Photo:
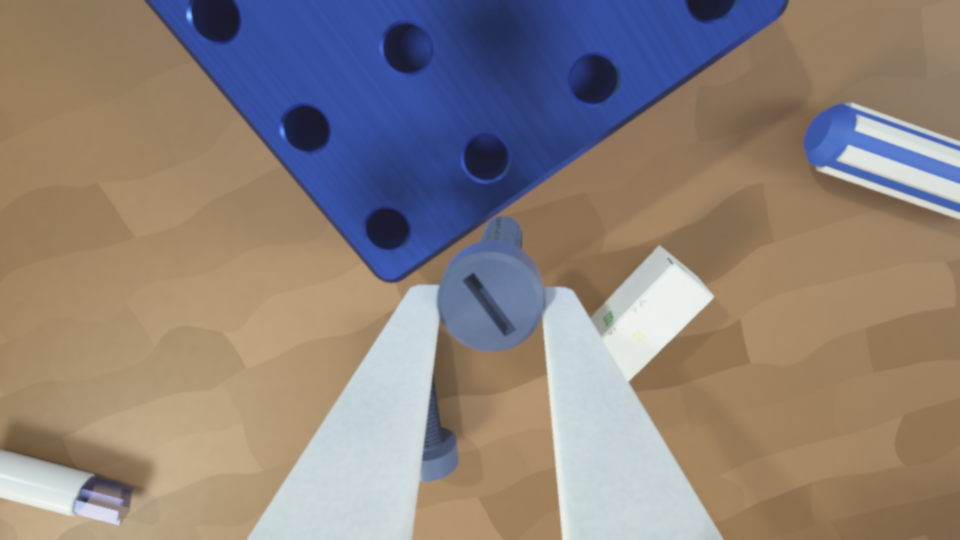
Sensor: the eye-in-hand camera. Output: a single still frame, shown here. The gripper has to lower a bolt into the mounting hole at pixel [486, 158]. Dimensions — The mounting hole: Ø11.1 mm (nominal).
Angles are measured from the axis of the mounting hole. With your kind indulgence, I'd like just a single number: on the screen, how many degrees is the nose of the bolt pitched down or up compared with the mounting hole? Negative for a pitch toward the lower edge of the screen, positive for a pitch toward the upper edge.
-3°

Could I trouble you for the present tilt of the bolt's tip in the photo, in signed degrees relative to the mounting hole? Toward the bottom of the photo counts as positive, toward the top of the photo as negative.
+3°

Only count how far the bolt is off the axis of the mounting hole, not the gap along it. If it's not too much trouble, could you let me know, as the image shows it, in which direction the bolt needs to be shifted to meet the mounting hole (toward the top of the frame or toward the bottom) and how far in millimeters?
Toward the top of the frame, 19.1 mm

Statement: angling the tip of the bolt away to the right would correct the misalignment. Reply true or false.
false

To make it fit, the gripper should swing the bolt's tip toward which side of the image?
Left

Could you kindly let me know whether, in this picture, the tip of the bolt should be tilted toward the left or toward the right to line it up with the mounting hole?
The tip should be tilted toward the left.

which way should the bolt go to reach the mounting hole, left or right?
left

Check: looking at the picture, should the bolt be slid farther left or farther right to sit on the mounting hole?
Farther left
